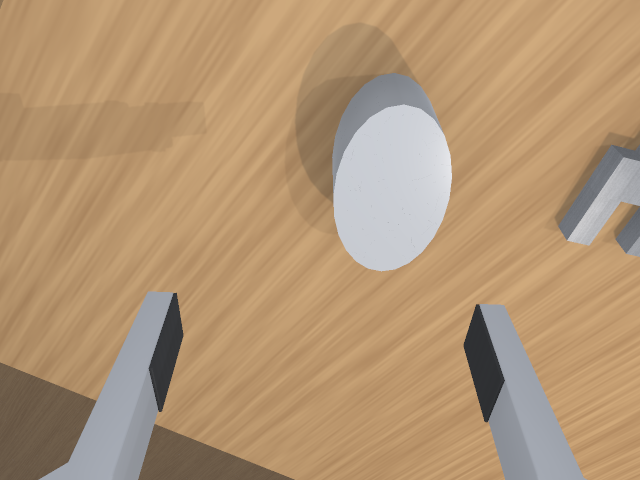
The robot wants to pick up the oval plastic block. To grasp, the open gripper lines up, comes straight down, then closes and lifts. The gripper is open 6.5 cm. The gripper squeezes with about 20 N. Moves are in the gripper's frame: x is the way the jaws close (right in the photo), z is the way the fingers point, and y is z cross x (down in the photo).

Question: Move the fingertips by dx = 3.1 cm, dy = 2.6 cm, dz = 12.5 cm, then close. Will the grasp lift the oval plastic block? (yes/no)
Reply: yes

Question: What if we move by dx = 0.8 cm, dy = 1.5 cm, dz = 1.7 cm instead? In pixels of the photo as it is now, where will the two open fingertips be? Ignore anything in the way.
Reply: [230, 309] and [473, 318]

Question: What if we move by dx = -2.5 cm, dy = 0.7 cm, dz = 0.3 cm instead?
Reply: [78, 324] and [354, 334]

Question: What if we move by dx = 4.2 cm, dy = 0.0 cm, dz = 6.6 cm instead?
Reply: [354, 173] and [551, 182]
